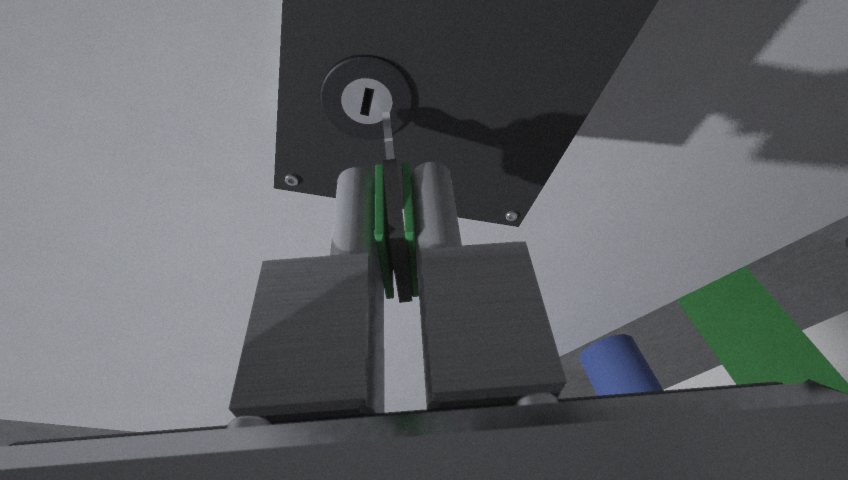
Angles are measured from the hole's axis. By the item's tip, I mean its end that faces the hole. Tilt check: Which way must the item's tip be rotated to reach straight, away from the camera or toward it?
The tip must be rotated 8° away from the camera.

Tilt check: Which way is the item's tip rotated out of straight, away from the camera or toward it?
The tip is rotated 8° toward the camera.

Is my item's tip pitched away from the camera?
No.

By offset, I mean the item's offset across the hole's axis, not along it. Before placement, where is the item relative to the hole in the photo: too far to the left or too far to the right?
It's too far to the right.

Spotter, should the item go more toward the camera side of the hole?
Yes

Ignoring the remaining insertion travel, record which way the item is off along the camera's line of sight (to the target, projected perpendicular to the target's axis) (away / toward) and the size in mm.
Away, 2 mm

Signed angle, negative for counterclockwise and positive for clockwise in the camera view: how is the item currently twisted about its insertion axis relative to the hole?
-18°

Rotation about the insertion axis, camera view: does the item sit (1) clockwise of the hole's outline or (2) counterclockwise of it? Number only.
2

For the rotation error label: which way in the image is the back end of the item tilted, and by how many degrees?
Right, 4°
